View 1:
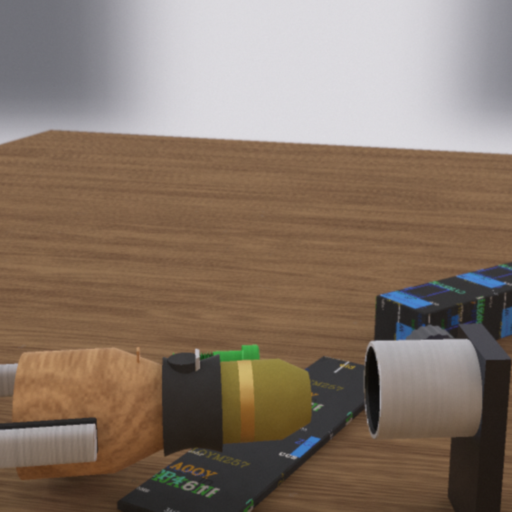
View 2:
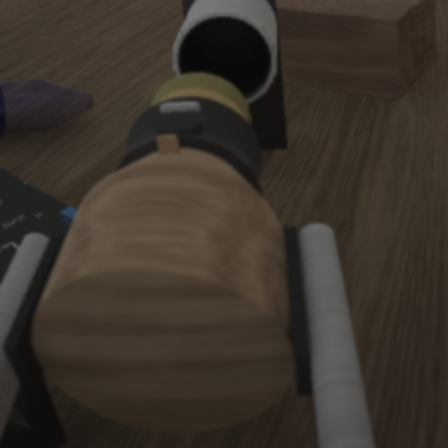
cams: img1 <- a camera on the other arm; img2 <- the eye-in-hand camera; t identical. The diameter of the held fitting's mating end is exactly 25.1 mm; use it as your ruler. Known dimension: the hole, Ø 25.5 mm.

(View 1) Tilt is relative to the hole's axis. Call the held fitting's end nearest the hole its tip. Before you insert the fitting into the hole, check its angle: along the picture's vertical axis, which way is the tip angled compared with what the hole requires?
Up
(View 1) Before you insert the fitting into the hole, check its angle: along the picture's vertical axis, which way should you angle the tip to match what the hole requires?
Down
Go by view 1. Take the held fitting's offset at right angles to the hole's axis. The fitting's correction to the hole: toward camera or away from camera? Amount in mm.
Toward camera, 6.0 mm.
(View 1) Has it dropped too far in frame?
Yes
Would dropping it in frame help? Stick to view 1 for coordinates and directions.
No
